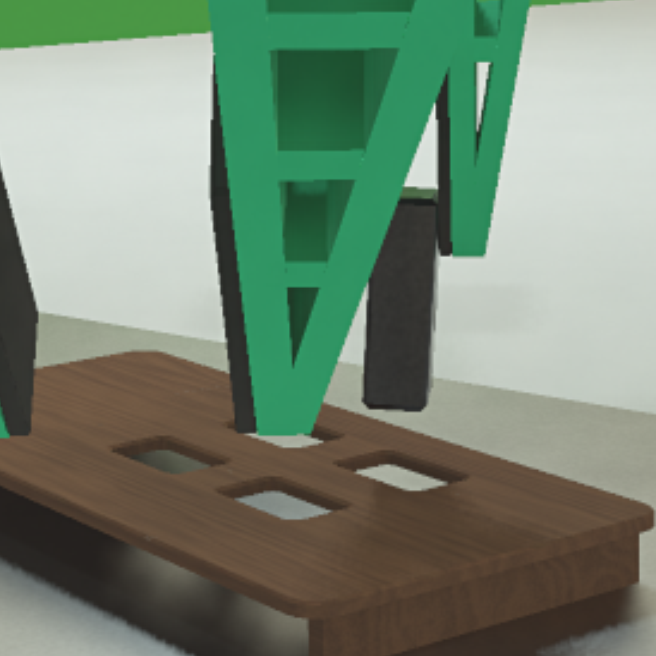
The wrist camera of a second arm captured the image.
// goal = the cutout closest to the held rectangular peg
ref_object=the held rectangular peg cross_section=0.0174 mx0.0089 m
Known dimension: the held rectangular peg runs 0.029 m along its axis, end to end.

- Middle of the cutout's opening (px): (400, 469)
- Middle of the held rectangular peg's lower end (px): (397, 400)
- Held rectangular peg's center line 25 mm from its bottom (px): (406, 221)
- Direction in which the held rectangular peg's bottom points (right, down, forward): [-0.04, 0.97, 0.23]
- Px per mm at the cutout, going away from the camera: 2.0
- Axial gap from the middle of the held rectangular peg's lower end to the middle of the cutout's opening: 10.0 mm
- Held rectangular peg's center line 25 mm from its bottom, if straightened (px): (394, 222)
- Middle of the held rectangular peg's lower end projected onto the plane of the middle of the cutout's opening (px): (398, 469)

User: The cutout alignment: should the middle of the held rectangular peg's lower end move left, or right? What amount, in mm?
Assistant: Right, 0.3 mm

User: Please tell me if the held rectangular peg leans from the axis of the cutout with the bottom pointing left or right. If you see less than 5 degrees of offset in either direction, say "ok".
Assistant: ok

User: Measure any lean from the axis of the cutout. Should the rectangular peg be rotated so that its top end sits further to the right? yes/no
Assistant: no

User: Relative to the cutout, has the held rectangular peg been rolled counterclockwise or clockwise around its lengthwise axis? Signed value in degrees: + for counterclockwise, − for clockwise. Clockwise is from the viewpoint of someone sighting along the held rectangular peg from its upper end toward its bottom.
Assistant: -42

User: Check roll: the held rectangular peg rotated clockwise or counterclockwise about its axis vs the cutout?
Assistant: Clockwise

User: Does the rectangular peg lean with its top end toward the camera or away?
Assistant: away

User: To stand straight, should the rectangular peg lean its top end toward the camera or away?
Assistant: toward

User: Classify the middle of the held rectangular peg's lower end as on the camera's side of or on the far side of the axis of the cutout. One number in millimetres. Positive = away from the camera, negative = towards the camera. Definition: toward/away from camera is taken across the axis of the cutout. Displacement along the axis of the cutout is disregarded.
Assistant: 0.3
